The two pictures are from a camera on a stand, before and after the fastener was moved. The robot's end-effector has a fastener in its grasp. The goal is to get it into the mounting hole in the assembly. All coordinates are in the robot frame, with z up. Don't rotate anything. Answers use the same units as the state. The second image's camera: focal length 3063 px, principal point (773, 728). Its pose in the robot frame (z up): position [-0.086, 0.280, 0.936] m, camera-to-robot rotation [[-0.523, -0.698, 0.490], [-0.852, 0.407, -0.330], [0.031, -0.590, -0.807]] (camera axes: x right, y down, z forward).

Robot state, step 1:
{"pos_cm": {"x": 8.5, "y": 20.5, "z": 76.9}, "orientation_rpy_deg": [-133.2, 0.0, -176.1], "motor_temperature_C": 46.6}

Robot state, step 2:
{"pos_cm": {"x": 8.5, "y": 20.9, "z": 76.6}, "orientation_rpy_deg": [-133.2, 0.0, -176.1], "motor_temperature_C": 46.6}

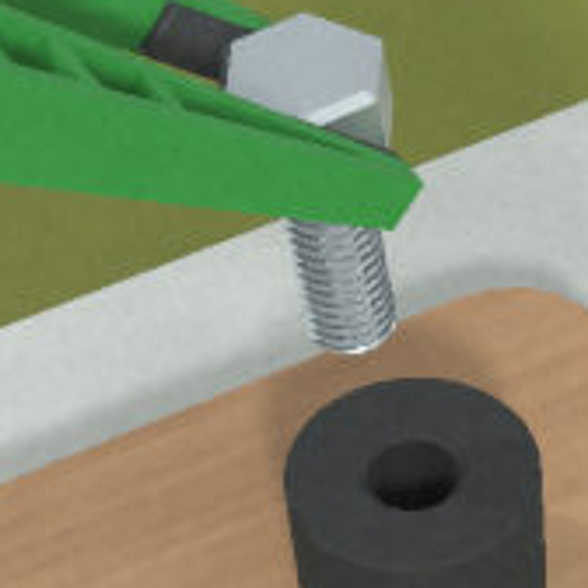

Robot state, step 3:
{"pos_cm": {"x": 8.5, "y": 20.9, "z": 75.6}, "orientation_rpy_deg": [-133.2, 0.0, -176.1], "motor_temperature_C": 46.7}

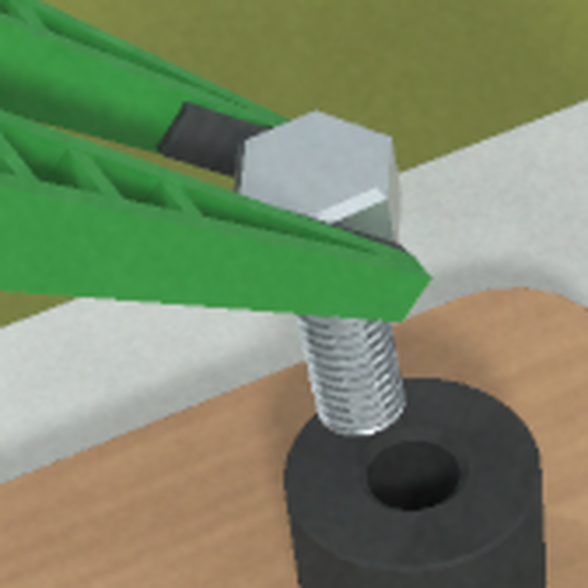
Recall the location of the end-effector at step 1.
{"x": 8.5, "y": 20.5, "z": 76.9}
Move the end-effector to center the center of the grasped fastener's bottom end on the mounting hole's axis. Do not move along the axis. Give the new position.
{"x": 8.0, "y": 20.7, "z": 75.6}
